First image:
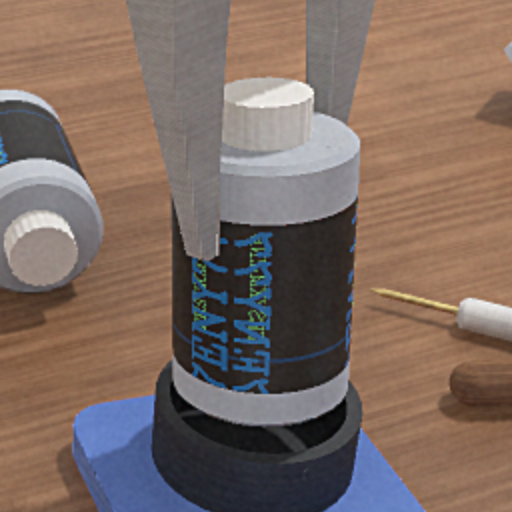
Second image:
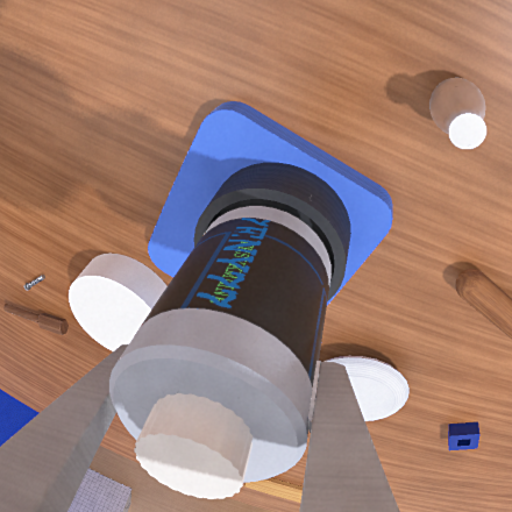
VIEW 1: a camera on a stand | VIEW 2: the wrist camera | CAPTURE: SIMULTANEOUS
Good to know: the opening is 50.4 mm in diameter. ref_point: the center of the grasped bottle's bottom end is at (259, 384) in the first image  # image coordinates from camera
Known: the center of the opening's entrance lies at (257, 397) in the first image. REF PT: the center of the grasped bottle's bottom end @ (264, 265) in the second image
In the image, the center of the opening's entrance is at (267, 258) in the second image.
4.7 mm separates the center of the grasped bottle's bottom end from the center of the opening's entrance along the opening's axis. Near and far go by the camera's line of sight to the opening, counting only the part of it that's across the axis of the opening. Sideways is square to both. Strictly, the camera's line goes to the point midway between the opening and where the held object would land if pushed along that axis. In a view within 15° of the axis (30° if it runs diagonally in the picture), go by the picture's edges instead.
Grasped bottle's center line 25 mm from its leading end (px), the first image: (260, 307)
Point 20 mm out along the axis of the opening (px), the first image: (264, 341)
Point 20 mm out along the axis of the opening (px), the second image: (253, 292)
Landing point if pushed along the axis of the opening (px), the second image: (267, 258)

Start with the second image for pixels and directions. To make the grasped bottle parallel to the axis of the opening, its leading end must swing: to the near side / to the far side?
Near side

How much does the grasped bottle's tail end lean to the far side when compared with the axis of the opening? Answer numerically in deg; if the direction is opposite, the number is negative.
-7
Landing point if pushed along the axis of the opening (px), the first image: (257, 397)
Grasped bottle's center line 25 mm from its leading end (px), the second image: (248, 305)

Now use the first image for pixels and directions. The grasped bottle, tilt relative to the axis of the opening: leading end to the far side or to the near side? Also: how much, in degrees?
6 degrees to the near side

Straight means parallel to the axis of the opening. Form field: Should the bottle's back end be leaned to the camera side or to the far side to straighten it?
The back end should be leaned 6° to the camera side.
